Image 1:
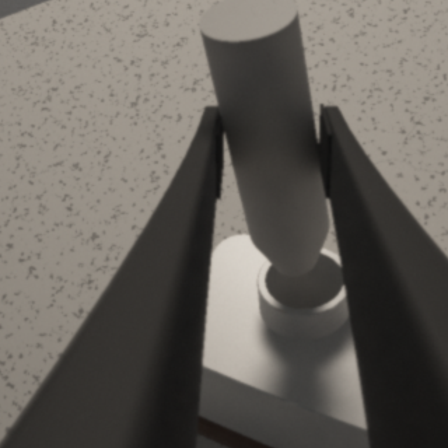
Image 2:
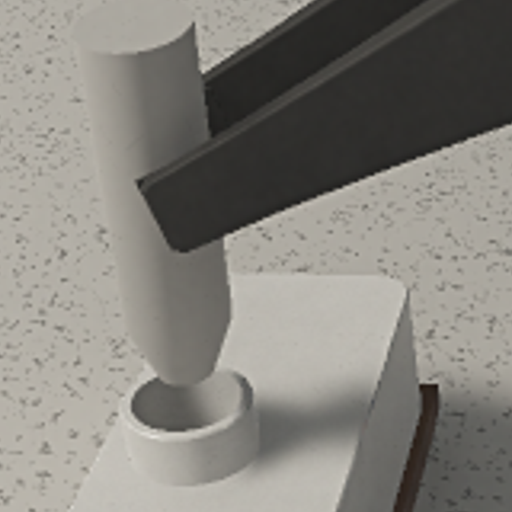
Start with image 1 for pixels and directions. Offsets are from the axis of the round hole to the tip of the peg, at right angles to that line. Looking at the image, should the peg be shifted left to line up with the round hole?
No

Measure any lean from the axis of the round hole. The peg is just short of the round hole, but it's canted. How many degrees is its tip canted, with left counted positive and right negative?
-6°

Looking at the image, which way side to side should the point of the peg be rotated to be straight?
Left
